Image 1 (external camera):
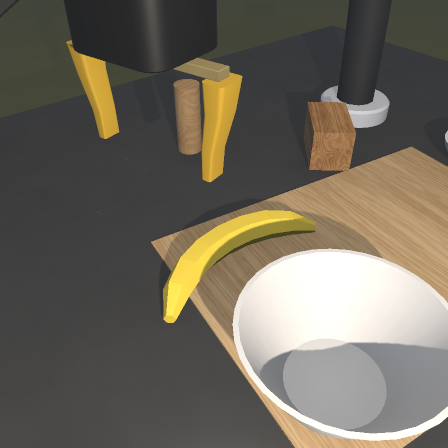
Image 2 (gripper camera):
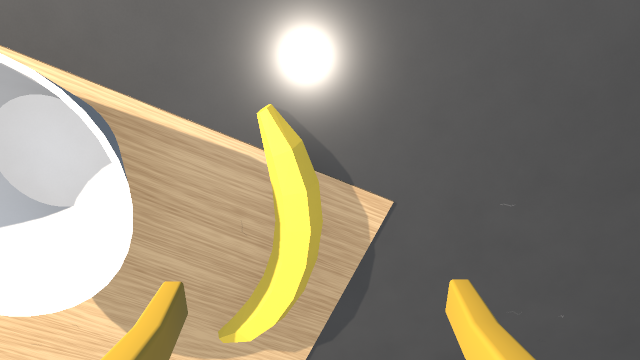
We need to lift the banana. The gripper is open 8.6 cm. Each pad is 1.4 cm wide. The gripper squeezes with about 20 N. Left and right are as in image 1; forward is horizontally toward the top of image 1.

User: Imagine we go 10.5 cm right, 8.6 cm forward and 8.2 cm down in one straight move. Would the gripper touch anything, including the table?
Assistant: No
